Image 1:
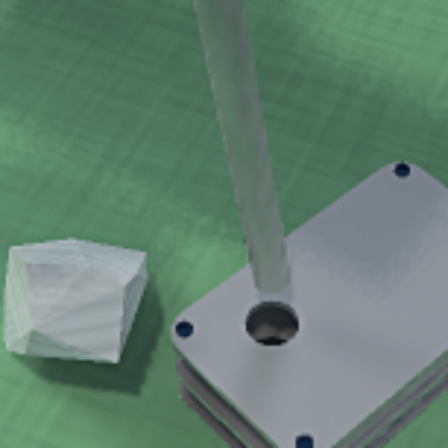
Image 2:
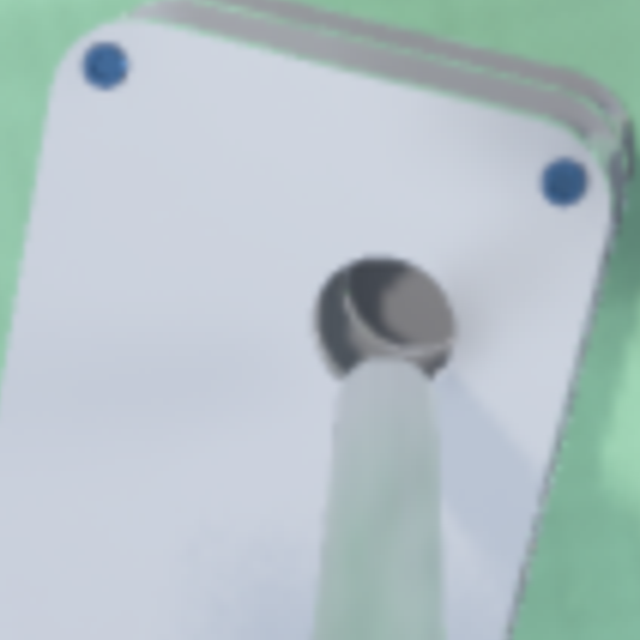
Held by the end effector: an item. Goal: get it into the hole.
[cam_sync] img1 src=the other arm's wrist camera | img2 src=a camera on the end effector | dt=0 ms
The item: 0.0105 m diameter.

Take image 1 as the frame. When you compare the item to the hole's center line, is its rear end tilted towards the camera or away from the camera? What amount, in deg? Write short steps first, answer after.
Tip at (272, 279)
50 mm back along its center line: (244, 137)
If it were straight, that would be at (273, 152)
The difference has a component of 16.2 px away from the camera
At about 3.1 px/mm, that's 16.2 / 3.1 = 5.2 mm
Its rear end leans asin(5.2 / 50) = 6° that way, so its tip points towards the camera
Answer: 6 deg away

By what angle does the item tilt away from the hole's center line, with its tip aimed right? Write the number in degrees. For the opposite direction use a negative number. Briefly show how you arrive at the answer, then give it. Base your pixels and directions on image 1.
Tip at (272, 279)
50 mm back along its center line: (244, 137)
If it were straight, that would be at (273, 152)
The difference has a component of 29.0 px left
At about 4.2 px/mm, that's 29.0 / 4.2 = 6.9 mm
Its rear end leans asin(6.9 / 50) = 8° that way, so its tip points right
Answer: 8

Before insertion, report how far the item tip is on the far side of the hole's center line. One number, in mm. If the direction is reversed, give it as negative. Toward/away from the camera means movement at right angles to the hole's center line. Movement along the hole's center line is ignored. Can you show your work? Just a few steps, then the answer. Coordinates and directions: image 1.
Image 1: tip at (272, 279), hole at (272, 323)
Image 2: tip at (386, 407), hole at (382, 327)
Let g be the gap along the axis, d the offset away from image 1's camera, and s the offset to the right in image 1
s ≈ -0.1 mm
In image 1 it looks 12.3 mm out along the axis: 0.56 g + 0.83 d = 12.3
In image 2 it looks 4.9 mm across the axis (right is positive): 0.93 d - 0.38 s = 4.9
Solving: g = 14.2 mm, d = 5.2 mm
Answer: 5.2
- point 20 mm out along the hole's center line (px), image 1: (272, 281)
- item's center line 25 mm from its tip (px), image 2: (383, 492)
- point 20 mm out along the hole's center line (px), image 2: (345, 381)
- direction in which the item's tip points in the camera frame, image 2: [0.04, -0.31, 0.95]
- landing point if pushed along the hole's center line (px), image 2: (411, 367)
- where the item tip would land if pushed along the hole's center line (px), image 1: (272, 308)
